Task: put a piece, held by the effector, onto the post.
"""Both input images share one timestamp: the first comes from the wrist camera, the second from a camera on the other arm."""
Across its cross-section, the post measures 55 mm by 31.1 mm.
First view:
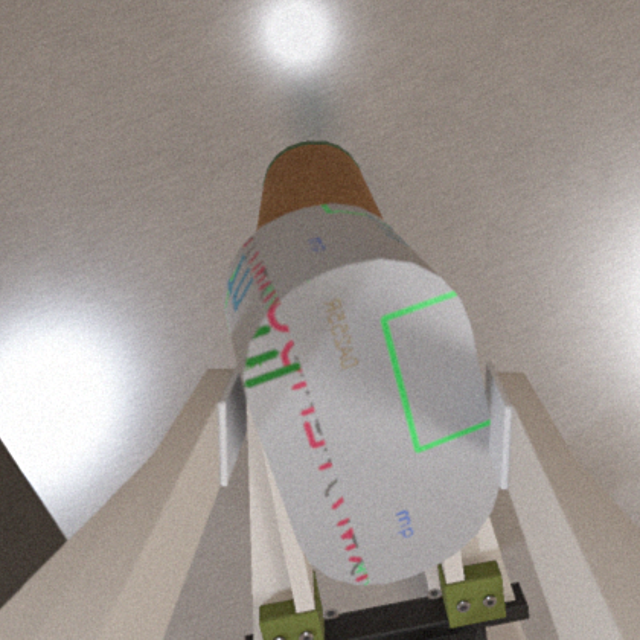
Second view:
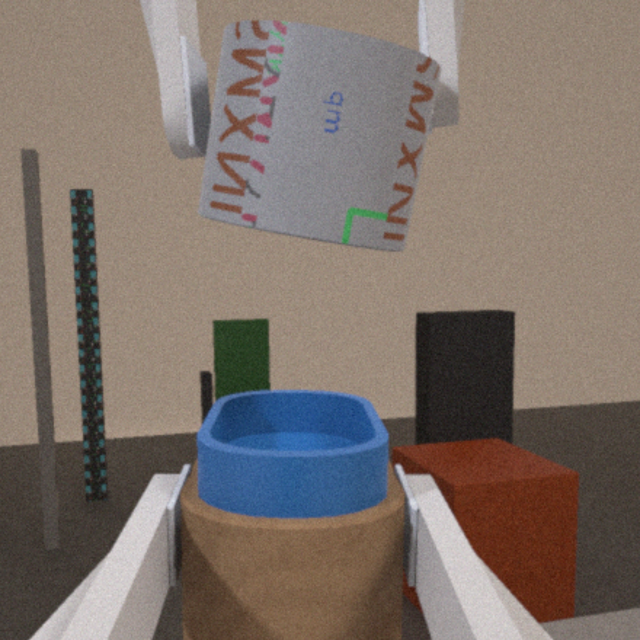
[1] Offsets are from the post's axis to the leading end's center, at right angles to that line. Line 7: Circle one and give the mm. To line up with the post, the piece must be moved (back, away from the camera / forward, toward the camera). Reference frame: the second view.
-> Forward, toward the camera, 12 mm
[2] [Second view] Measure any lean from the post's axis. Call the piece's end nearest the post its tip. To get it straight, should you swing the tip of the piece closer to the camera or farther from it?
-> closer
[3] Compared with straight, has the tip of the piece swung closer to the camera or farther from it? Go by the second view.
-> farther
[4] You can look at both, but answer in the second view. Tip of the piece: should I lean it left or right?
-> Right.
